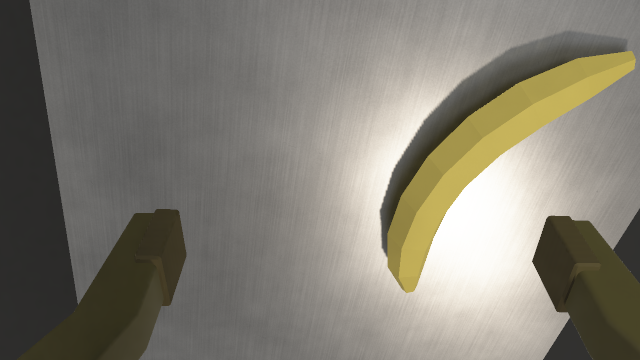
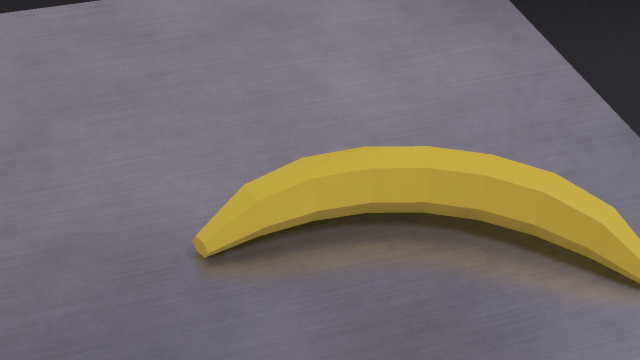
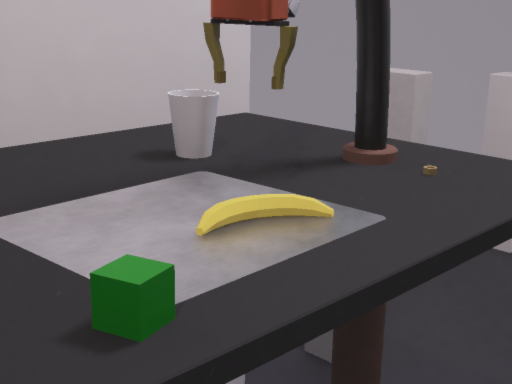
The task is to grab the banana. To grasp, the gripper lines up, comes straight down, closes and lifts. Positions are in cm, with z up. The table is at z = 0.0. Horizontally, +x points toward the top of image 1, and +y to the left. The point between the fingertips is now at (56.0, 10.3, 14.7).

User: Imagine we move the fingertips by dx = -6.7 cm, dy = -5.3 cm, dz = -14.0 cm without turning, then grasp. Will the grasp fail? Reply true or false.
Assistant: false
